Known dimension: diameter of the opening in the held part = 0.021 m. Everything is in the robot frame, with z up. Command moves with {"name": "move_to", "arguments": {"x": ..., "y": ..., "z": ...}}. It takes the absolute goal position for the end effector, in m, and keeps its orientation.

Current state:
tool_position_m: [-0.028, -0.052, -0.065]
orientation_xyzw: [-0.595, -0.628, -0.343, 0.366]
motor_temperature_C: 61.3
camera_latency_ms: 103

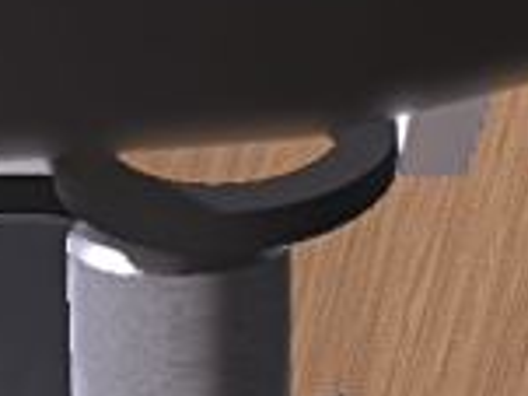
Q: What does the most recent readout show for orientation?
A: [-0.595, -0.628, -0.343, 0.366]
